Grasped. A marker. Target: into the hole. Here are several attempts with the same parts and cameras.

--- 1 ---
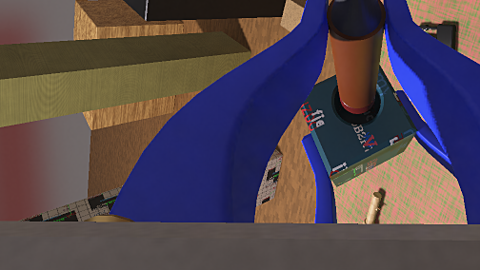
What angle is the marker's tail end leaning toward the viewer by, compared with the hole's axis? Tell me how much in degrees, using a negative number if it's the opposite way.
0
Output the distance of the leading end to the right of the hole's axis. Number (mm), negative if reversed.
0.0
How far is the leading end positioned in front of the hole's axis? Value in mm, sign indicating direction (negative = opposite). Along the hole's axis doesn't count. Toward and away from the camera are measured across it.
0.0
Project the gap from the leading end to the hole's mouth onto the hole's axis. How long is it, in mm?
4.7 mm

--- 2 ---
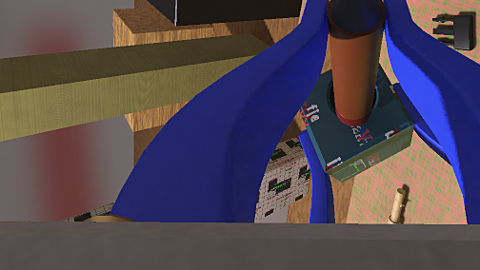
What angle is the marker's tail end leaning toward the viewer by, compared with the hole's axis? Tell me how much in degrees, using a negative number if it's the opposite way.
-3
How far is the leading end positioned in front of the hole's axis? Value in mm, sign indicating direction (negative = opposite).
7.0
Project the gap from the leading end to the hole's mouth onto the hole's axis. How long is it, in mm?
1.1 mm

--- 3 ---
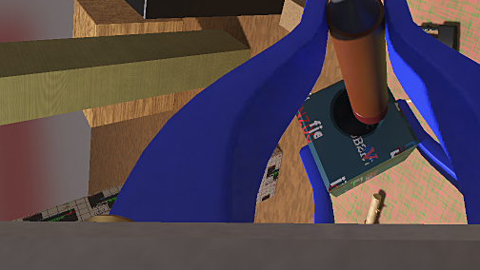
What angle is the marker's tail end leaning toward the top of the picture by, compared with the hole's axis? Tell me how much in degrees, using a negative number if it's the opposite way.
5
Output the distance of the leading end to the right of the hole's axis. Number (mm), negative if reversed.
5.7
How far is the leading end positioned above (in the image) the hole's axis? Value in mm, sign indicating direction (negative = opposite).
1.0
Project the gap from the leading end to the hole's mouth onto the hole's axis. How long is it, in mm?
Hard to tell from nearly end-on: about 0 to 7 mm. A look from the side would settle it.

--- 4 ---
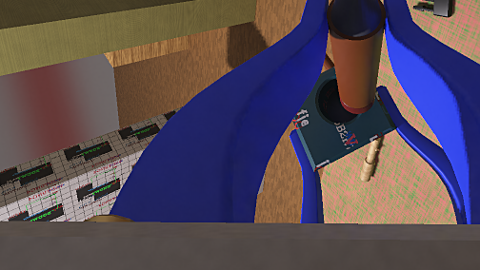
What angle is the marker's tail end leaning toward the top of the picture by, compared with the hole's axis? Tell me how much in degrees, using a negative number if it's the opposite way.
11
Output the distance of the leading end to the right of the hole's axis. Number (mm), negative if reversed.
8.5
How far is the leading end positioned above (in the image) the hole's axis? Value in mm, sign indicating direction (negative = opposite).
0.1
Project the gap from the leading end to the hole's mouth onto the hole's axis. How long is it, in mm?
Hard to tell from nearly end-on: about 0 to 18 mm. A look from the side would settle it.

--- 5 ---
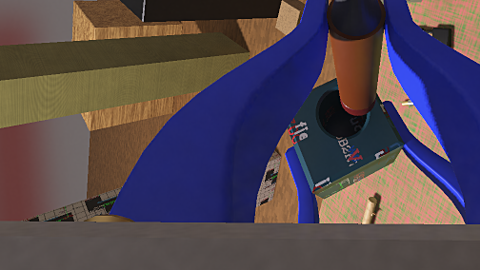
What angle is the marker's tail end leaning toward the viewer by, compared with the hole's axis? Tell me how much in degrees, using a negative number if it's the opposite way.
-1
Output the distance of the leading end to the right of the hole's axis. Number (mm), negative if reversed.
7.1
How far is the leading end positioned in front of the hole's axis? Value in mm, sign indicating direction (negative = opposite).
-4.8
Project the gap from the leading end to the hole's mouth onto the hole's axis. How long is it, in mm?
Hard to tell from nearly end-on: about 0 to 7 mm. A look from the side would settle it.

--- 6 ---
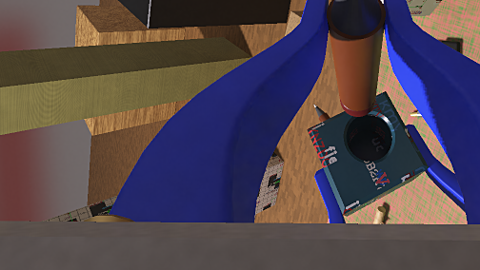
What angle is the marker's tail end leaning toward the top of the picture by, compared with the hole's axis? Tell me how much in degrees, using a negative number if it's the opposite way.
1
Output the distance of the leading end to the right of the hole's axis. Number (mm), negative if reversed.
-5.0
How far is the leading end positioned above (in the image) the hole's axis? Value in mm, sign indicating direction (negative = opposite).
12.2
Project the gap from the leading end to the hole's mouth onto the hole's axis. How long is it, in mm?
Hard to tell from nearly end-on: about 4 to 22 mm. A look from the side would settle it.

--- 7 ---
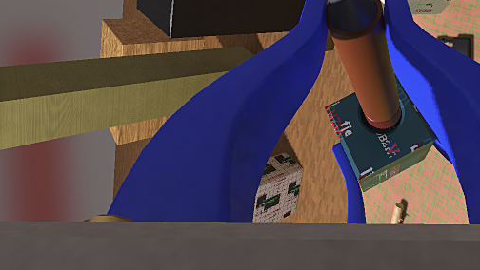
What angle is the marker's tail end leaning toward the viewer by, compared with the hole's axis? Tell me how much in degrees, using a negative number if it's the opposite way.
-4
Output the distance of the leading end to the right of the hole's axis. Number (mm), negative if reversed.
0.9
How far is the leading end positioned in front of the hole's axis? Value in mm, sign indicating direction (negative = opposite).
8.5
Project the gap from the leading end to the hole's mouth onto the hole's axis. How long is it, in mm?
29.1 mm

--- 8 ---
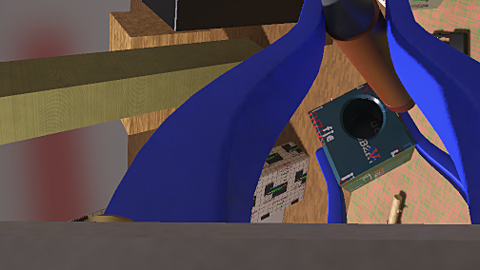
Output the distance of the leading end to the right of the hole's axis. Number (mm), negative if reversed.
18.5
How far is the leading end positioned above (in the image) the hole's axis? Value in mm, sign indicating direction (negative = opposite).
0.9
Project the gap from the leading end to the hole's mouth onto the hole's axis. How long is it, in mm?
Hard to tell from nearly end-on: about 18 to 38 mm. A look from the side would settle it.
